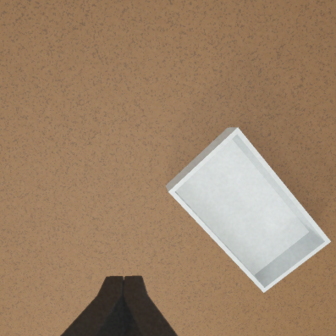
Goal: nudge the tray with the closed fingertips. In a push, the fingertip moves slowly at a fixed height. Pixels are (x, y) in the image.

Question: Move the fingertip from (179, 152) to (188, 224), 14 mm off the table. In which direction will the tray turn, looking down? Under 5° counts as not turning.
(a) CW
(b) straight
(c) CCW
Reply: c
